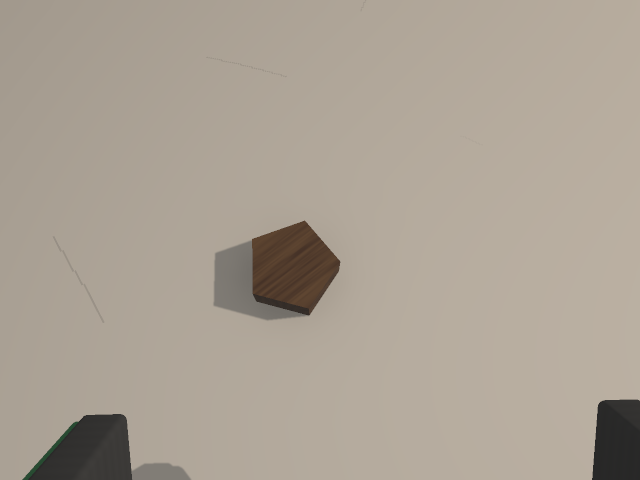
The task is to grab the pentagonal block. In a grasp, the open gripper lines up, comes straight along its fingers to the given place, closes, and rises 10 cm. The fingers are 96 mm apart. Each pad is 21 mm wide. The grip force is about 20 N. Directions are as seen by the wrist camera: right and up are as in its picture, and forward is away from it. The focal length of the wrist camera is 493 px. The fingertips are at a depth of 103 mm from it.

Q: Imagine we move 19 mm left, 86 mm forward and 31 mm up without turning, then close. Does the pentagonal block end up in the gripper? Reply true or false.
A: false

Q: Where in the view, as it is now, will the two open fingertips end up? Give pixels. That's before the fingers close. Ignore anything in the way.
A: [167, 282] and [419, 276]
